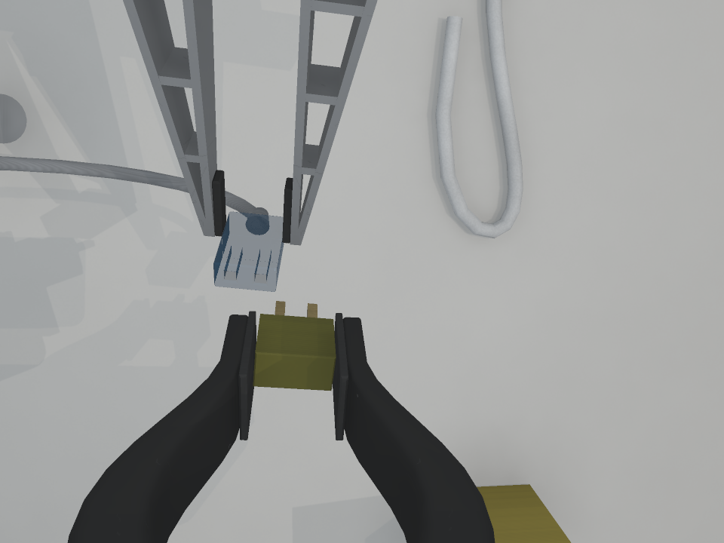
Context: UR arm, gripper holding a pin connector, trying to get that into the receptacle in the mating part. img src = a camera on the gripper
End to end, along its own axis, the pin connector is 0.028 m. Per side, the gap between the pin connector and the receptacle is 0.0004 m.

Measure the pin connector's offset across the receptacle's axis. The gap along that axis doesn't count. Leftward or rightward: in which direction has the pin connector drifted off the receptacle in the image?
Rightward
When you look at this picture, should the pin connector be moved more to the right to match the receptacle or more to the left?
left
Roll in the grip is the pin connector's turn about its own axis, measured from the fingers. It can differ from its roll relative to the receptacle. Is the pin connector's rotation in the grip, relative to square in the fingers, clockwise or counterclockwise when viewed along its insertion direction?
Clockwise
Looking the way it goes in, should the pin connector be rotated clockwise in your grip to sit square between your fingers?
No
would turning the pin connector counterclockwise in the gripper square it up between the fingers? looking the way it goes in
yes
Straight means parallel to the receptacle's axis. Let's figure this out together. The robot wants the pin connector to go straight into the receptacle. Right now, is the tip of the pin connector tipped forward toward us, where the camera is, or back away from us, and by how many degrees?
Back away from us, 13 degrees.
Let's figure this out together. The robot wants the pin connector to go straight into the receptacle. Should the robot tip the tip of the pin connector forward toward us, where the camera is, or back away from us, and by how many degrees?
Forward toward us, 13 degrees.
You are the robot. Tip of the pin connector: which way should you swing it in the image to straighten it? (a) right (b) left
a
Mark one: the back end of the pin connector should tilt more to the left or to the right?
left
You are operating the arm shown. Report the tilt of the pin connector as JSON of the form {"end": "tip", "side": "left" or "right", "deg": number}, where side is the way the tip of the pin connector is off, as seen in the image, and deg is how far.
{"end": "tip", "side": "left", "deg": 2}
